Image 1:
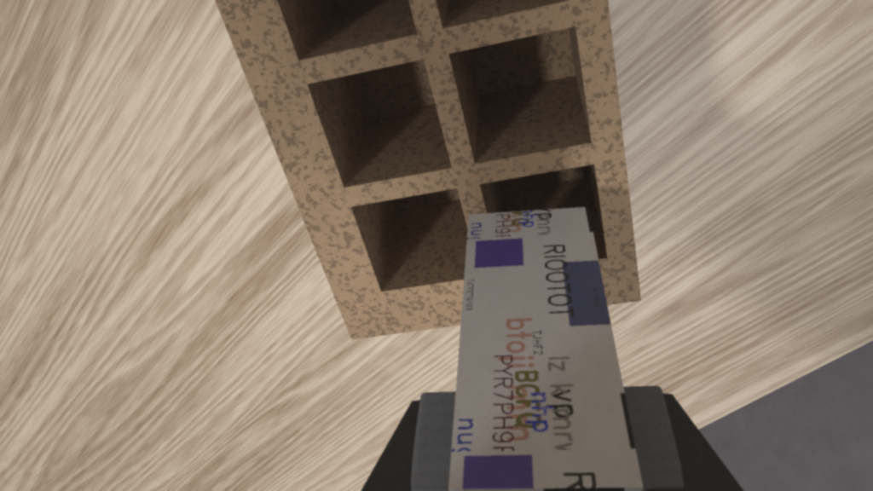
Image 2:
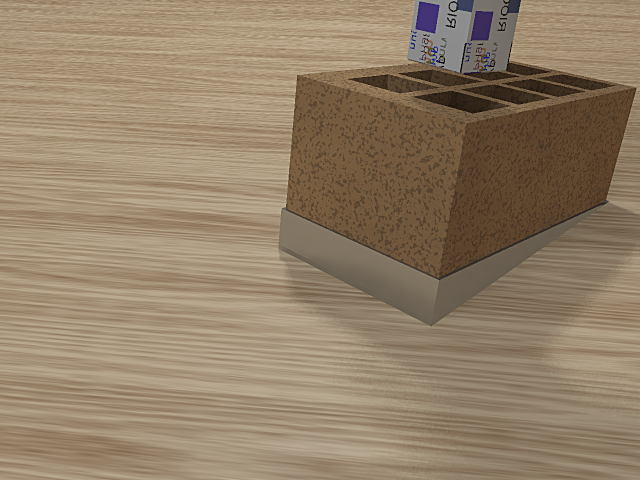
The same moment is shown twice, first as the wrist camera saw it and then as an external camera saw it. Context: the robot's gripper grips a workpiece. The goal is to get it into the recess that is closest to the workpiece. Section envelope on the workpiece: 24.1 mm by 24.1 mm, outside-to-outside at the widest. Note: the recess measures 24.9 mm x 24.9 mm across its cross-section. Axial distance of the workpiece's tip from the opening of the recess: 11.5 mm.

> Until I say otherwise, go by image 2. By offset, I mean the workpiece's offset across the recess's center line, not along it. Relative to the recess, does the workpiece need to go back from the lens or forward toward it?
Forward toward the lens, 1.2 mm.
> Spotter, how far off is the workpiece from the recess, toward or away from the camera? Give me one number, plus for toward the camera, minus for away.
-1.2 mm
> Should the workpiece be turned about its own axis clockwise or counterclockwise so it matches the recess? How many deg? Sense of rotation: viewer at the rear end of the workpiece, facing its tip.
Counterclockwise, 6.8°
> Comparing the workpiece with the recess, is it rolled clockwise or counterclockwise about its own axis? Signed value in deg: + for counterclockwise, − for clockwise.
-6.8
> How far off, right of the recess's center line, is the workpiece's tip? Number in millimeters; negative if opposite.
-3.8
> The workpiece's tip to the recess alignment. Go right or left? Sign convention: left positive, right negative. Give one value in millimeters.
-3.8
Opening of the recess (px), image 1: (545, 222)
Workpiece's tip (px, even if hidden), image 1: (530, 257)
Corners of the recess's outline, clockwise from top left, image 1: (479, 184), (594, 164), (607, 258), (501, 274)
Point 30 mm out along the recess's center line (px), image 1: (553, 306)
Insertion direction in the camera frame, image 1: [0.08, -0.55, 0.83]
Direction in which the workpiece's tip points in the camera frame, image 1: [0.08, -0.55, 0.83]
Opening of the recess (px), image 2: (461, 101)
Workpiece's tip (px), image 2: (456, 65)
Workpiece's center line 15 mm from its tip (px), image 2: (464, 20)
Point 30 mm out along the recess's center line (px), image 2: (477, 11)
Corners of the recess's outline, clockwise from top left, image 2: (411, 96), (452, 90), (511, 106), (473, 113)
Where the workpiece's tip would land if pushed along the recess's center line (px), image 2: (450, 99)
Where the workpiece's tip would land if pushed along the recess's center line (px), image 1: (528, 228)
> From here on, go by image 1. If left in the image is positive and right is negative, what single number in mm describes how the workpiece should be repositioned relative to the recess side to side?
-3.8 mm
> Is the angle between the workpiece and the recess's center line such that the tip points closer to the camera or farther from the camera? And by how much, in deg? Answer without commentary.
0.0°
